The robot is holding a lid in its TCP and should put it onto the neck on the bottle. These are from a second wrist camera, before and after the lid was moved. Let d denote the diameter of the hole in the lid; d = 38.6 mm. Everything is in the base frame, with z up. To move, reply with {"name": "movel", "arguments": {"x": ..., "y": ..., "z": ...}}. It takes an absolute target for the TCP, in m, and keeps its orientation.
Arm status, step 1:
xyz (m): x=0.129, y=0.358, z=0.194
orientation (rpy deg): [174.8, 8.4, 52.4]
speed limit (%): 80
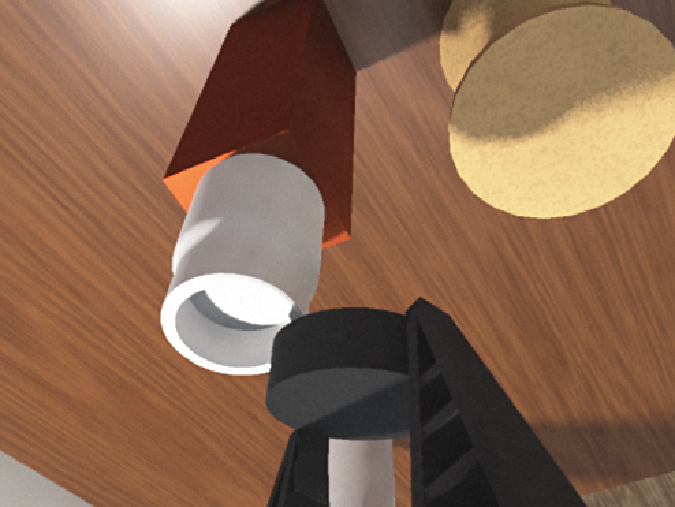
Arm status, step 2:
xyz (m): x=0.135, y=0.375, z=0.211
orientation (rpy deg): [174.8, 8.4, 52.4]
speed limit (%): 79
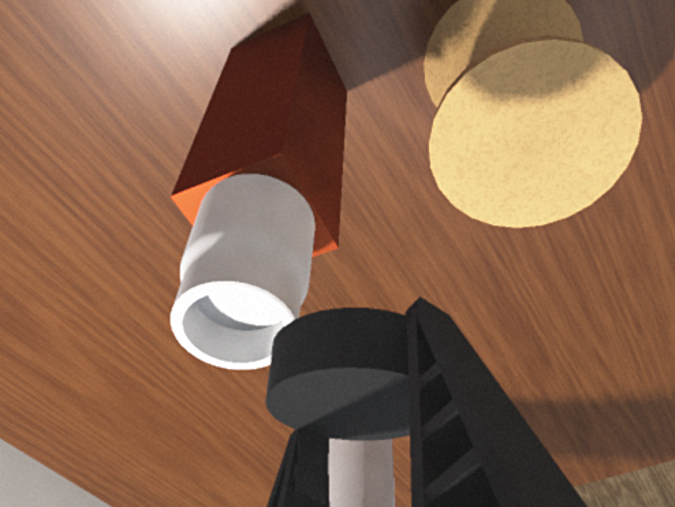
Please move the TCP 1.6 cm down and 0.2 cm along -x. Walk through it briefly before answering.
Now at x=0.135, y=0.375, z=0.211
Move by x=-0.002, y=0.000, z=-0.016
x: 0.135 - 0.002 = 0.133
y: 0.375 + 0.000 = 0.375
z: 0.211 - 0.016 = 0.195
Answer: {"name": "movel", "arguments": {"x": 0.133, "y": 0.375, "z": 0.195}}
